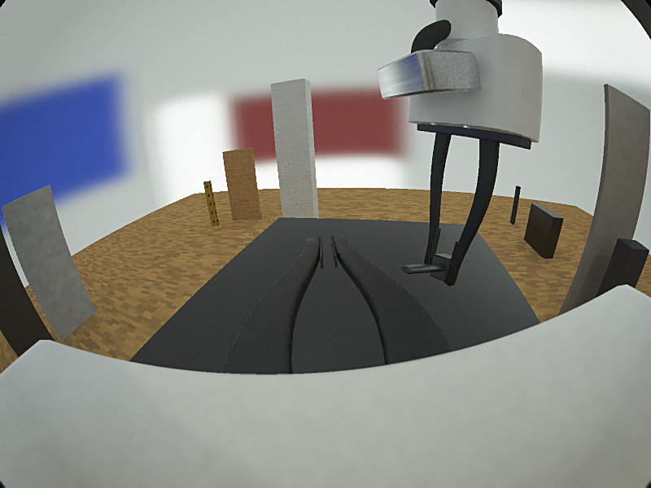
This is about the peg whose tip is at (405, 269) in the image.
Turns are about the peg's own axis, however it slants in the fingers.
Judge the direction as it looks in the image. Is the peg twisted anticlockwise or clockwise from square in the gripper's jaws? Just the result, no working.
anticlockwise
